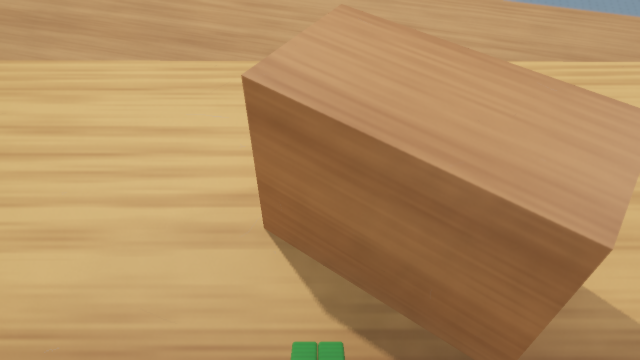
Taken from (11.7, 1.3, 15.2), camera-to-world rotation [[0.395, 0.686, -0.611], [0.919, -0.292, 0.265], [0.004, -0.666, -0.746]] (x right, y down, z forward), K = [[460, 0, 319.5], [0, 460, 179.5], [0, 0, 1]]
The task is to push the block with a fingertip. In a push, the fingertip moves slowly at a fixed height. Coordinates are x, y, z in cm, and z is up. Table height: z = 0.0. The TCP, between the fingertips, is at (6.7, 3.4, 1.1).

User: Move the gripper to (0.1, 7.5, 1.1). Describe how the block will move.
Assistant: It slides, and turns clockwise by about 35° (seen from above).

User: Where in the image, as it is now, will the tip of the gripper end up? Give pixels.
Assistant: (345, 170)

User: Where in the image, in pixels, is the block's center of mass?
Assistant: (418, 183)
